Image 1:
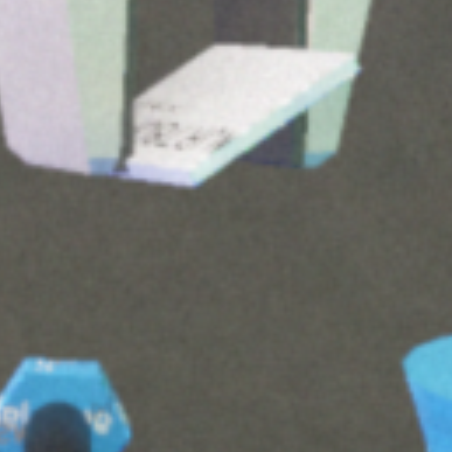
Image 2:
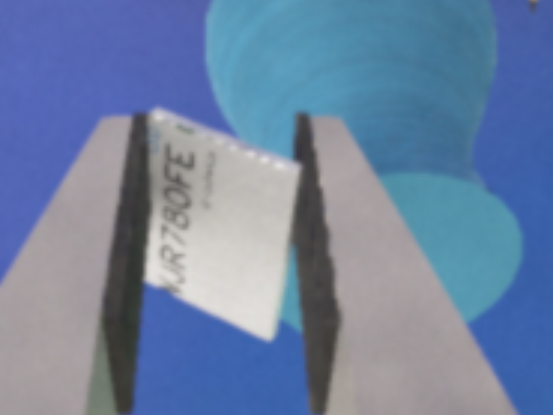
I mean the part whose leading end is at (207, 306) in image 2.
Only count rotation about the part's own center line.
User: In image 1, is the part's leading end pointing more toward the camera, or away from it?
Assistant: toward

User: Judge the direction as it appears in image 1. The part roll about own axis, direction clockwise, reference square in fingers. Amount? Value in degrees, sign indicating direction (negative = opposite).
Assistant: -31

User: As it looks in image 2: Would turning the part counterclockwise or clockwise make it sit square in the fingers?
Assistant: counterclockwise
